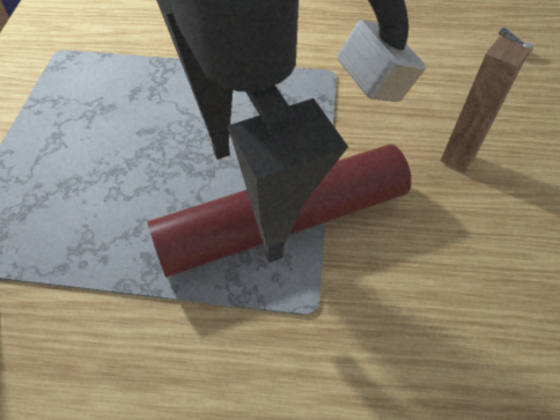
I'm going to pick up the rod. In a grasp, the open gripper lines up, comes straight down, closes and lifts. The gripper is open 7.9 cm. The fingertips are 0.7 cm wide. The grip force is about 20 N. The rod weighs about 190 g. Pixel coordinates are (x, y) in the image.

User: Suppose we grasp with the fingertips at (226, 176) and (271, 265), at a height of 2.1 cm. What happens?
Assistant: It's held firmly, and lifts cleanly.
